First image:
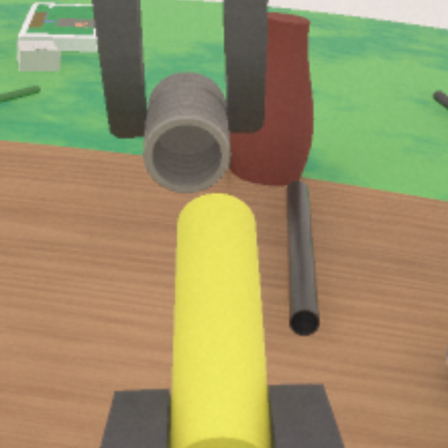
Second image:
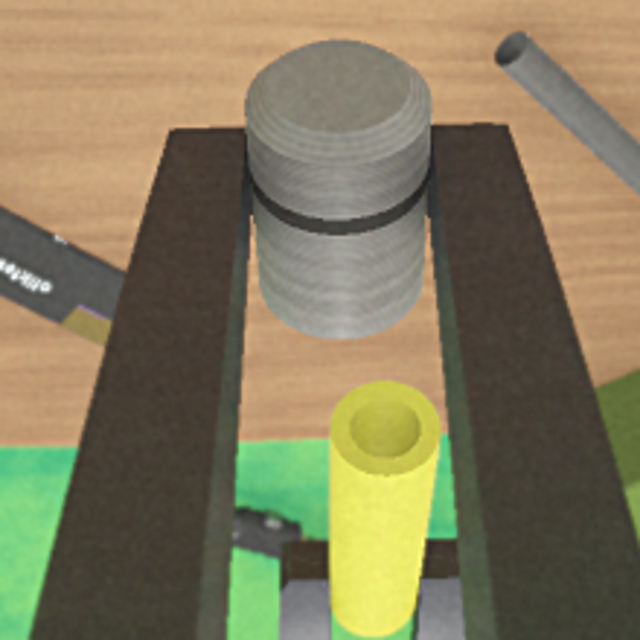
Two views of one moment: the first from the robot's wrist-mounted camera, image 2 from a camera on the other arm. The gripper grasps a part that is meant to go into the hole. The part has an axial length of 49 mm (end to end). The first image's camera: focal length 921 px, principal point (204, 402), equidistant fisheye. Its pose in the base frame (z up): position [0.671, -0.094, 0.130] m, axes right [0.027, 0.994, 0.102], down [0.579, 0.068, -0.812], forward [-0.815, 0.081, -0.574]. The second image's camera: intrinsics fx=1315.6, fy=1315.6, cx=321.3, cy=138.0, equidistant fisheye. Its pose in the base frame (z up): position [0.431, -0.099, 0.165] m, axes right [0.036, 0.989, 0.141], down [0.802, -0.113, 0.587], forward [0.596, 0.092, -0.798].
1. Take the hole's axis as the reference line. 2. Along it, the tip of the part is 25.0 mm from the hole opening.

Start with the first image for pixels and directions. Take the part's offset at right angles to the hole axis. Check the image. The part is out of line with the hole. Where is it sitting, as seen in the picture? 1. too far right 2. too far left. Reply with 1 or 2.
1

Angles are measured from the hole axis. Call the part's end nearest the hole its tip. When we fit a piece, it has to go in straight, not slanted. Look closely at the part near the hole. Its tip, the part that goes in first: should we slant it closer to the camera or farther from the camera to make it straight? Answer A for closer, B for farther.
B

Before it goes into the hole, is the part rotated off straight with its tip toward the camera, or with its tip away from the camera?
It's rotated with its tip toward the camera.

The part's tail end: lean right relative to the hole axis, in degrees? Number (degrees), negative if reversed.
-1

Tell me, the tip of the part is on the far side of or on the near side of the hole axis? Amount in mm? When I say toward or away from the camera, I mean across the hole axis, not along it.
0.1 mm to the near side
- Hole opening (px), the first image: (186, 156)
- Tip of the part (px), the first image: (216, 226)
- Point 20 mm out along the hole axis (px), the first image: (186, 211)
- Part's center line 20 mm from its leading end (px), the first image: (218, 309)
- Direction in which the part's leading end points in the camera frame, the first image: [0.00, -0.72, 0.69]
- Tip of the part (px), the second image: (385, 427)
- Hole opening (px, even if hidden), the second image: (341, 277)
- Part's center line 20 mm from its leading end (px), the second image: (379, 508)
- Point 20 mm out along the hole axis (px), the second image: (342, 401)
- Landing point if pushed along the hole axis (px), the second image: (389, 276)
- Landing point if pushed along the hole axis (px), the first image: (212, 155)

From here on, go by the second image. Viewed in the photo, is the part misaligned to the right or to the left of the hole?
Right

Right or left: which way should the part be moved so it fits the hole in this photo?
left

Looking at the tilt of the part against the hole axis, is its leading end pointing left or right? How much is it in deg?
1° right

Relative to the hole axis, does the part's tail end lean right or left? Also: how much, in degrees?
1° left
